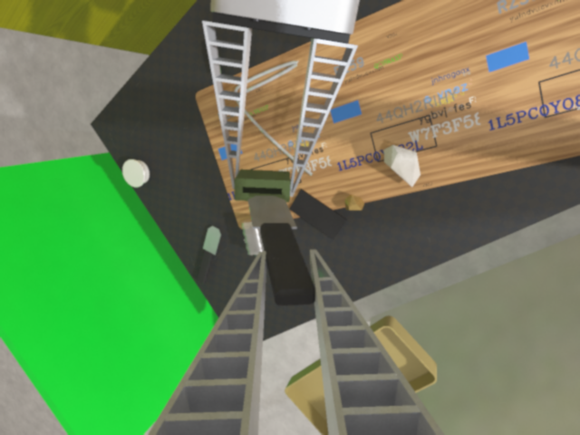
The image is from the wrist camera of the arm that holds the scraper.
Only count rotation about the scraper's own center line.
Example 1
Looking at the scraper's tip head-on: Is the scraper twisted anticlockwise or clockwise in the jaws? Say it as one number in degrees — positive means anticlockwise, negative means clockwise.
6.5
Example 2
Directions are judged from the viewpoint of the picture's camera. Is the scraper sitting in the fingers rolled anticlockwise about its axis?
no
